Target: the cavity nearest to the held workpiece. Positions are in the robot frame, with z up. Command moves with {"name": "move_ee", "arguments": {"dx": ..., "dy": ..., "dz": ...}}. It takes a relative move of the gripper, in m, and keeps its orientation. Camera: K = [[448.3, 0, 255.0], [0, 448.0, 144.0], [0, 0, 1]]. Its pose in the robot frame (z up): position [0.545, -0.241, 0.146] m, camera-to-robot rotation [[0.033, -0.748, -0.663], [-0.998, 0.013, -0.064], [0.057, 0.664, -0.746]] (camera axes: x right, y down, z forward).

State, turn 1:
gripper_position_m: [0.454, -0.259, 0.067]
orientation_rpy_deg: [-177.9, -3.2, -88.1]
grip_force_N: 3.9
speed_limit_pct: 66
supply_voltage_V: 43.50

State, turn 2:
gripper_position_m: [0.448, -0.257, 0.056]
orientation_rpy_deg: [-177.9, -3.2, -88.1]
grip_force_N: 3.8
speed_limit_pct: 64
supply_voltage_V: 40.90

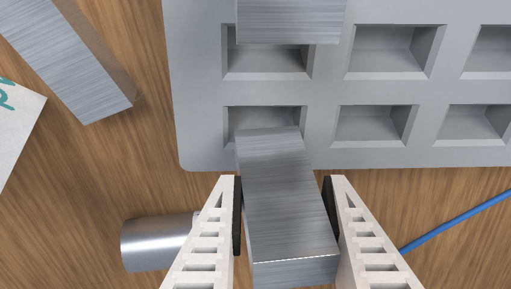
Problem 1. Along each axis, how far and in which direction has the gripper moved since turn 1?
[-0.006, 0.002, -0.011]
